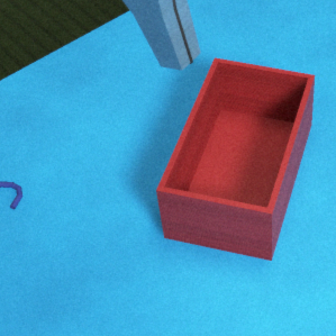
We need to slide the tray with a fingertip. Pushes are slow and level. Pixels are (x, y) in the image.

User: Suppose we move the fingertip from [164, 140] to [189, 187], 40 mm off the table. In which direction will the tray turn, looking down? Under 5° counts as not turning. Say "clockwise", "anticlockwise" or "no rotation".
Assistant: anticlockwise
